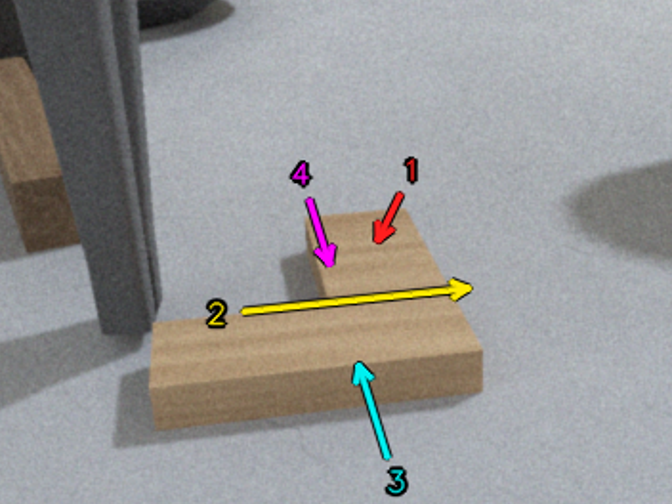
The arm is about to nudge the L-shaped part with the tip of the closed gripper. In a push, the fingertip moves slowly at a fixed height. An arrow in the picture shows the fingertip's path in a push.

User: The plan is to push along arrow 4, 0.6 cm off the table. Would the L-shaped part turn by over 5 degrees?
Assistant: No.
